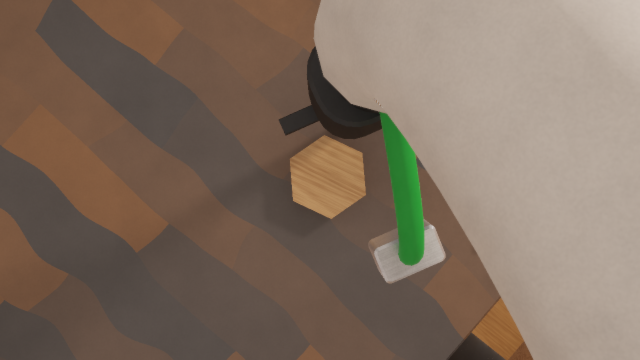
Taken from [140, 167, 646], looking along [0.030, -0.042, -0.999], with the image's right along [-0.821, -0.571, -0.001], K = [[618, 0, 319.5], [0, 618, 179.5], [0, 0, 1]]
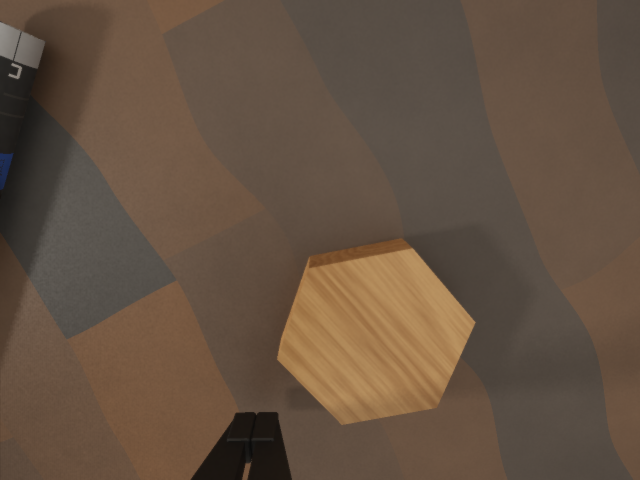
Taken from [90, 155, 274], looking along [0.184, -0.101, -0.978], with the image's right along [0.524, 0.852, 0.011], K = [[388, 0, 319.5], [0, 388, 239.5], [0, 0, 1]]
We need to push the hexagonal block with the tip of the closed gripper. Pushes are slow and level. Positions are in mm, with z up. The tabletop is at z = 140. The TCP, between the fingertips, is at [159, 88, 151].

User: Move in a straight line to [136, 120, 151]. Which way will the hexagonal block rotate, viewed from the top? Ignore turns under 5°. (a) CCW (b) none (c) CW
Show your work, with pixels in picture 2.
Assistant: The push goes from [257, 423] to [299, 328].
In picture 2, it goes mostly up.
The center of mass is at [372, 330]. Projected to the push's height, it's at [373, 334].
The push's line passes left of the center of mass.
Pushing up, left of the center of mass, turns it clockwise.
Answer: c

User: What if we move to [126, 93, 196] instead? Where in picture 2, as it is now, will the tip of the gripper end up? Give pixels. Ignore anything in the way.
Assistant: [165, 436]

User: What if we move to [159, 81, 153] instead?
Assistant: [240, 436]
